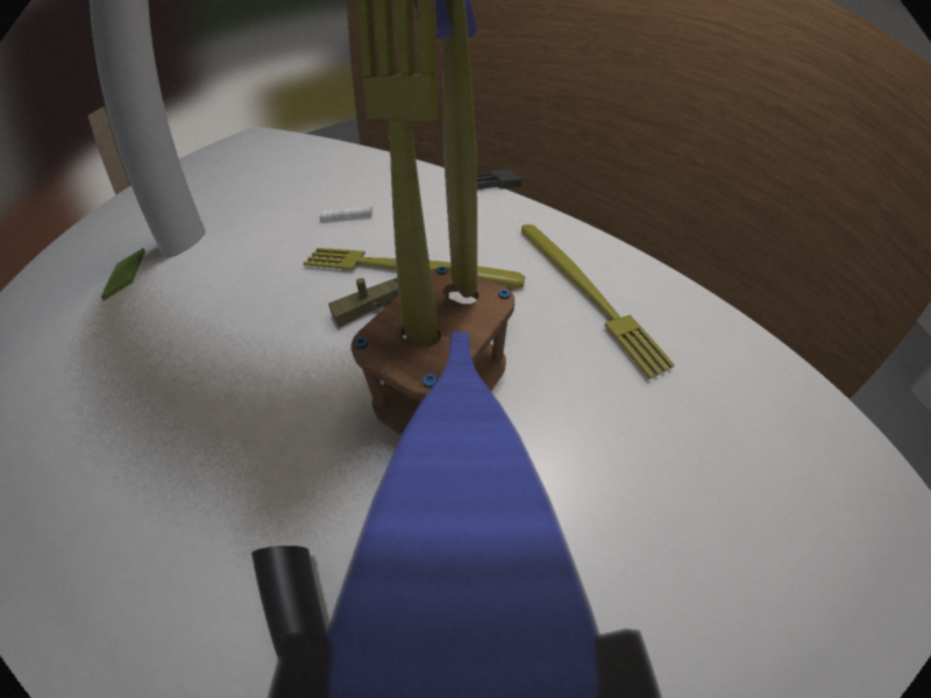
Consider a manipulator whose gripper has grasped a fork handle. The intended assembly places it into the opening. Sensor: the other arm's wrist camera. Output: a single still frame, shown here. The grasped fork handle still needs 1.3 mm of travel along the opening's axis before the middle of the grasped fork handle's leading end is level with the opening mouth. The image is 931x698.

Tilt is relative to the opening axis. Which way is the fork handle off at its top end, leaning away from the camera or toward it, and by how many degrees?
Toward the camera, 3°
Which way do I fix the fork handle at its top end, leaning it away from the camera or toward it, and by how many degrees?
Away from the camera, 3°
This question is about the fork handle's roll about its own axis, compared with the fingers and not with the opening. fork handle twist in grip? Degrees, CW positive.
+28°
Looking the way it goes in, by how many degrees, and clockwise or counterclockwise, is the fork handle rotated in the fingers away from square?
It's rotated 28° clockwise away from square.
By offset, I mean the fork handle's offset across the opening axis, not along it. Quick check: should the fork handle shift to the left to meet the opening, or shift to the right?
It should shift to the left.
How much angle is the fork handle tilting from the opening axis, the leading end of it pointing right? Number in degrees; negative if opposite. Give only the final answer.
2
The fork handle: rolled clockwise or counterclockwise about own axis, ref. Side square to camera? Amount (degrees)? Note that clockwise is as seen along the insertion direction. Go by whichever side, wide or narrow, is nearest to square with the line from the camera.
Counterclockwise, 28°
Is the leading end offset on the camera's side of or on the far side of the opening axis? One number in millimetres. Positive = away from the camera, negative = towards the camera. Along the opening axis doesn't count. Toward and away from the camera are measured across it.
-0.7
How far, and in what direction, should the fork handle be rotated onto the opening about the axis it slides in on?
28 degrees counterclockwise
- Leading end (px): [464, 291]
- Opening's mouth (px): [460, 293]
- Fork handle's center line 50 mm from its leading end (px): [459, 159]
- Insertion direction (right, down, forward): [-0.01, 0.66, 0.75]
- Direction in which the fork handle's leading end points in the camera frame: [0.03, 0.62, 0.78]
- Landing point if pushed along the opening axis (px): [464, 294]
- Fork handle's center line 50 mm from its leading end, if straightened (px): [465, 156]
